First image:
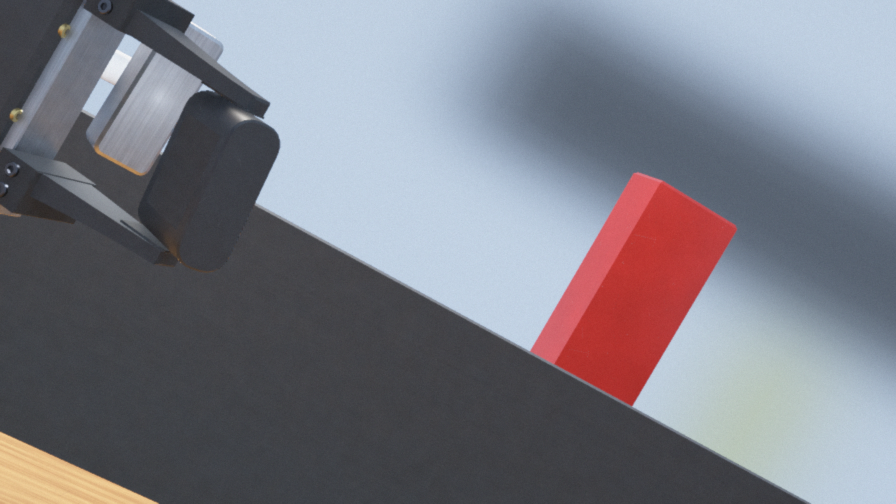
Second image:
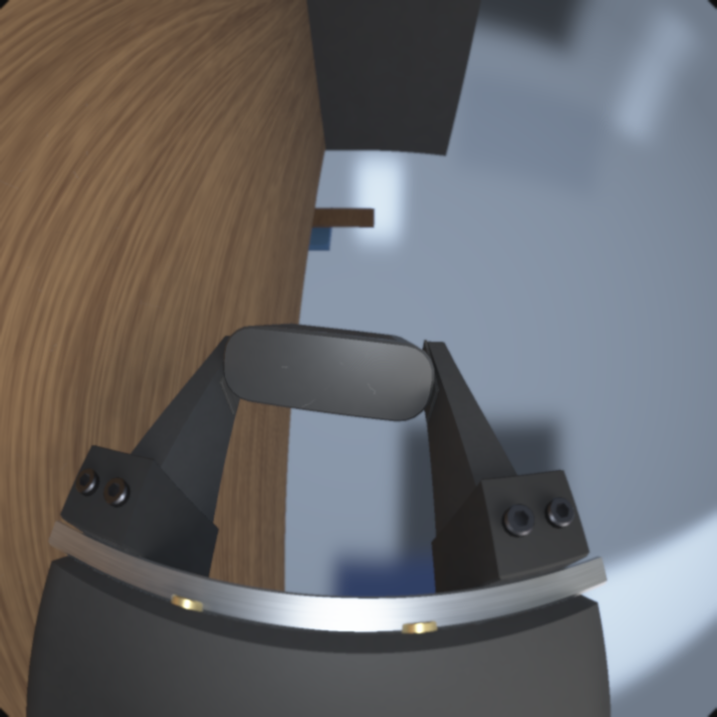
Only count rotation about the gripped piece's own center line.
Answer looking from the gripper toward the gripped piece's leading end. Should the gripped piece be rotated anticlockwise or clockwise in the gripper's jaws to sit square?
anticlockwise
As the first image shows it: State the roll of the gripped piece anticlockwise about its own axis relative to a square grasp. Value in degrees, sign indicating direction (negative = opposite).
5
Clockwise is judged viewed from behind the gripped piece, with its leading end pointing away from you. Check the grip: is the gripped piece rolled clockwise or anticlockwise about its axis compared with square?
clockwise
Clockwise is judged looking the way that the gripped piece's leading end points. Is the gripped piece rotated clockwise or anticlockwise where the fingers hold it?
clockwise
